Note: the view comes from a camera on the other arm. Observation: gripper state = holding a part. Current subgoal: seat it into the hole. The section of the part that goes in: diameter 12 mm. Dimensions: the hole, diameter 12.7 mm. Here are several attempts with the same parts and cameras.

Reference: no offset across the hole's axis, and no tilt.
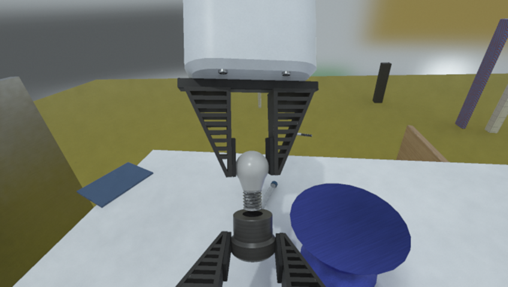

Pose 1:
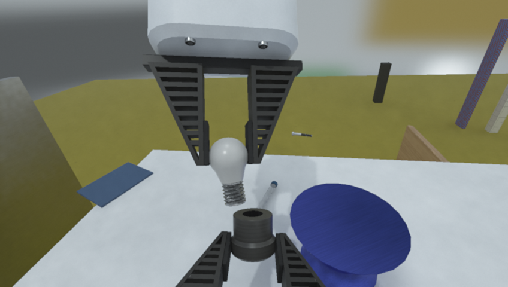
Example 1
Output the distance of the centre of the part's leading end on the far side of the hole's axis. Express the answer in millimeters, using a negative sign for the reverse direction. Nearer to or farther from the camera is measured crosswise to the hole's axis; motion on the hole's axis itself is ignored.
-17.7

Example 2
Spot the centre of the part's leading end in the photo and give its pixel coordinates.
[235, 203]

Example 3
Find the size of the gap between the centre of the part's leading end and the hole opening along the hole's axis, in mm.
11.7 mm

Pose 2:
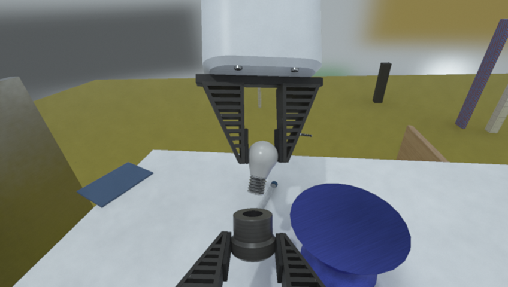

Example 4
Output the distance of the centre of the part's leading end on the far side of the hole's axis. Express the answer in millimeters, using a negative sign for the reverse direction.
13.3

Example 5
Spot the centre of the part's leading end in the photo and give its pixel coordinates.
[255, 192]

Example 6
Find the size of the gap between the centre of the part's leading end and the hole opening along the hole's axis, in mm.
9.9 mm

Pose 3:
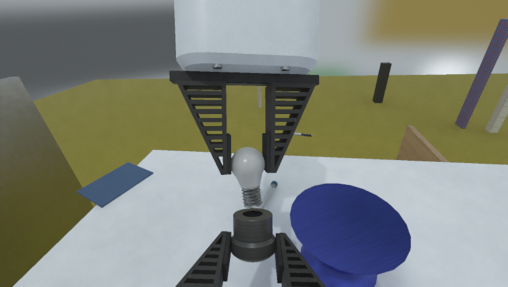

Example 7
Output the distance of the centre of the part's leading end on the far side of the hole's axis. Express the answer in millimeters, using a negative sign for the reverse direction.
-1.8

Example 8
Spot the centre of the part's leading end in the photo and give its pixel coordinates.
[253, 204]

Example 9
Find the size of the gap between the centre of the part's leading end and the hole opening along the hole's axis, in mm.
5.9 mm

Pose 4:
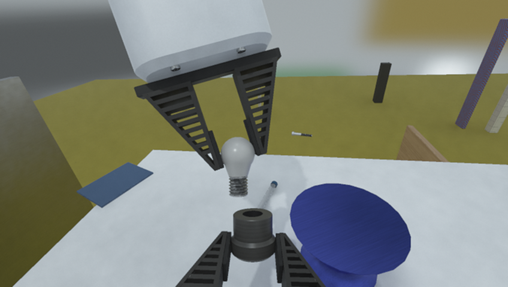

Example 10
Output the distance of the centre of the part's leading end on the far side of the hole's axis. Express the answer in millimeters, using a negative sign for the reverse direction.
-0.7

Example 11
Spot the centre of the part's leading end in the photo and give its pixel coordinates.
[238, 194]

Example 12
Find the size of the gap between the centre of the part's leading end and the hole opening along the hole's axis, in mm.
12.0 mm

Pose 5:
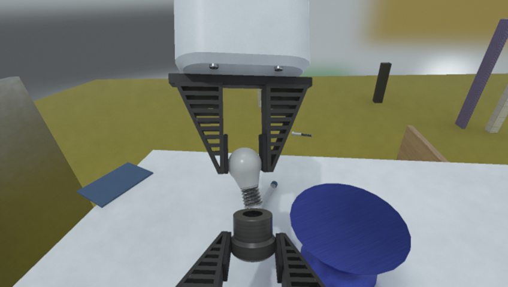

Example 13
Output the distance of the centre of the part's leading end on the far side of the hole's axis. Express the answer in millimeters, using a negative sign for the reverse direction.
-4.0

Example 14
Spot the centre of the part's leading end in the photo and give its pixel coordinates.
[253, 205]

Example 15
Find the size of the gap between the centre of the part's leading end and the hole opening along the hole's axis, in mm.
6.0 mm

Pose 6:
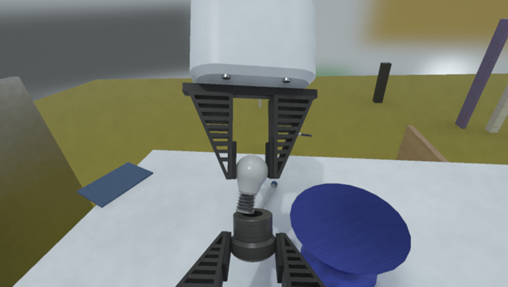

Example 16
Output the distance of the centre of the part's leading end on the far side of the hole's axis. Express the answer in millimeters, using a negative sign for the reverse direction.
-0.9

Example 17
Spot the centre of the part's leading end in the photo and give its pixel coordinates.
[244, 211]

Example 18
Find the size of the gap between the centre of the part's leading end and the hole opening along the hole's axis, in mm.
1.5 mm

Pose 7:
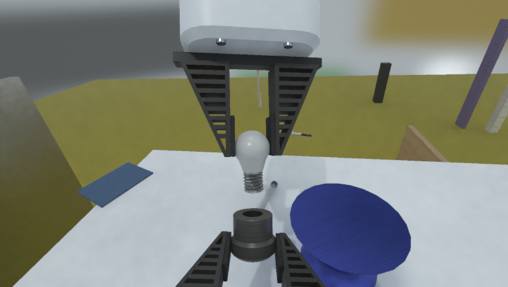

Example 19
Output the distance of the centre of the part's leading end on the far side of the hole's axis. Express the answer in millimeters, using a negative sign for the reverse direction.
-5.6

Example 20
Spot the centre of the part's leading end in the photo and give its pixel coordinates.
[253, 190]

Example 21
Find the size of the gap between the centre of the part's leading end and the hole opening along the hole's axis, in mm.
15.5 mm
